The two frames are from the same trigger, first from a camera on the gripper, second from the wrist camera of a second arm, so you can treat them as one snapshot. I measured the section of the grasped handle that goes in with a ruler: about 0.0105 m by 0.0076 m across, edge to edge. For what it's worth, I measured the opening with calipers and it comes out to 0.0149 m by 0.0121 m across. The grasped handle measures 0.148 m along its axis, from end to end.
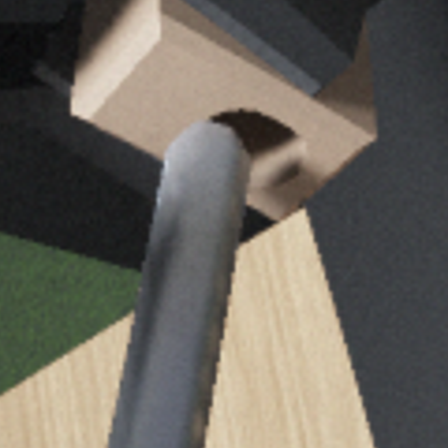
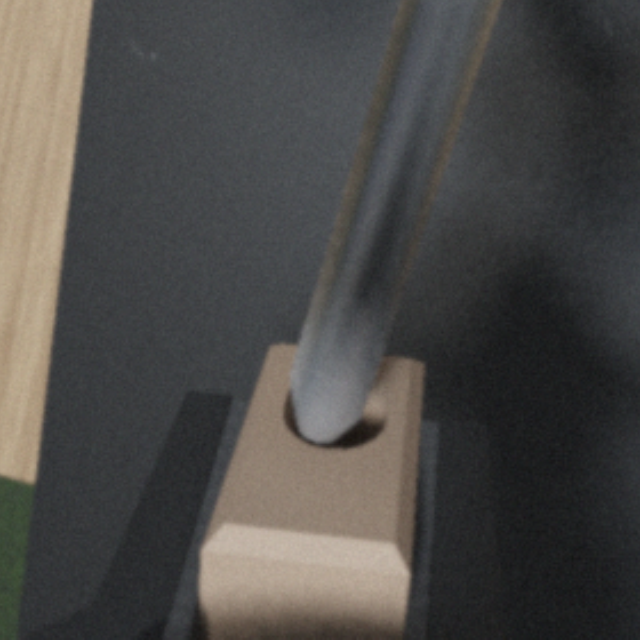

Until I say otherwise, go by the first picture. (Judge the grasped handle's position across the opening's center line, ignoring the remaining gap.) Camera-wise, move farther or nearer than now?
Farther

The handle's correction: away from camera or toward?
Away from the camera.

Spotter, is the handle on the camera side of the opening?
Yes

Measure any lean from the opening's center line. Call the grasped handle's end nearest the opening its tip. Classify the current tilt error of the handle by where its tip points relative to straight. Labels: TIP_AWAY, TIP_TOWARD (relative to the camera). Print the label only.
TIP_TOWARD

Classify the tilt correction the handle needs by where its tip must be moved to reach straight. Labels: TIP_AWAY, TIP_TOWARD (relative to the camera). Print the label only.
TIP_AWAY

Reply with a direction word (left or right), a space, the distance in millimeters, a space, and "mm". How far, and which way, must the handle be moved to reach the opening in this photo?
right 4.7 mm

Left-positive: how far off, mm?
4.7 mm

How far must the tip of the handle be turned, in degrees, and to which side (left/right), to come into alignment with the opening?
7 degrees, left

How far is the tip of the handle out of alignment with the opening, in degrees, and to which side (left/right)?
7 degrees, right

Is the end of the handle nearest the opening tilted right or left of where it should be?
right

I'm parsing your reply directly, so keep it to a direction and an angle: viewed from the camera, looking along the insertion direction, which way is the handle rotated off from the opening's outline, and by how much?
counterclockwise 20°

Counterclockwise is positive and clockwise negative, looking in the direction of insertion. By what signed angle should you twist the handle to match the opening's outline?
-20°
